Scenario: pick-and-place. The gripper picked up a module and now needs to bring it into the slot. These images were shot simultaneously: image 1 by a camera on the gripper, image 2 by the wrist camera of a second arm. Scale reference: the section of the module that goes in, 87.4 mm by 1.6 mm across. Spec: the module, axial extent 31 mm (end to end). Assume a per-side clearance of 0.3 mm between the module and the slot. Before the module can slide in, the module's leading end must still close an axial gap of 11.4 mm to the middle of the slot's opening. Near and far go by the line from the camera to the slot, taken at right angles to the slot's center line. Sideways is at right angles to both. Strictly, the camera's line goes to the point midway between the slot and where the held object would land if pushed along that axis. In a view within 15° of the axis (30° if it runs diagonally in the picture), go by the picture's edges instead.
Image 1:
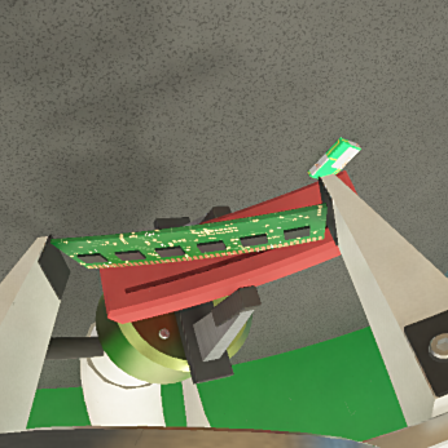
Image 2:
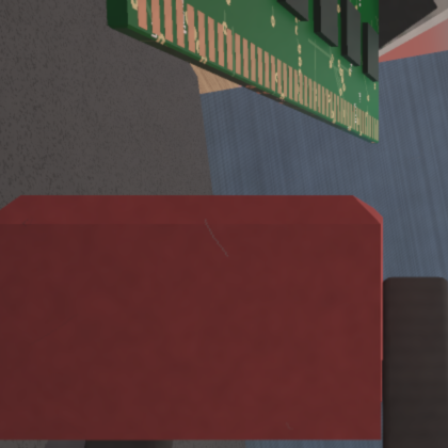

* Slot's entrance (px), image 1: (234, 259)
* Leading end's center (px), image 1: (201, 256)
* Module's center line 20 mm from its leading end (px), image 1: (188, 239)
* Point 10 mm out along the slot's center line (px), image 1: (230, 252)
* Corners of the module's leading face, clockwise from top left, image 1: (93, 264), (317, 236), (317, 240), (93, 268)
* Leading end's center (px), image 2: (303, 111)
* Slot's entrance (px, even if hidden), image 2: (321, 204)
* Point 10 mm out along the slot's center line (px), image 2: (320, 132)
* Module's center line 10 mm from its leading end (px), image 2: (302, 28)
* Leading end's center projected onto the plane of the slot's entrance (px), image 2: (305, 203)
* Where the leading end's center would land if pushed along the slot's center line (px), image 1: (207, 264)

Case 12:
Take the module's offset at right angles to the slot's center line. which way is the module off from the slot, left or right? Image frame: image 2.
left

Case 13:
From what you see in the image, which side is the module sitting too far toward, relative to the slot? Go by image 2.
The left

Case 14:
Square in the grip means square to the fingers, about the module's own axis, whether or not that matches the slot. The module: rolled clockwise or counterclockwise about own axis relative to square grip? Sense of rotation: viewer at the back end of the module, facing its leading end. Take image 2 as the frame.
Clockwise

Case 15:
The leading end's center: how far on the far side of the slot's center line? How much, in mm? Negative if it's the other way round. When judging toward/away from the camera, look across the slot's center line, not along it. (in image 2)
-10.1

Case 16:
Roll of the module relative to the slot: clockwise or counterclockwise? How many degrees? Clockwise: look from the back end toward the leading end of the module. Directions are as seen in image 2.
11° clockwise

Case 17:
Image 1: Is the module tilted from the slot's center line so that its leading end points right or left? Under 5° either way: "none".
none
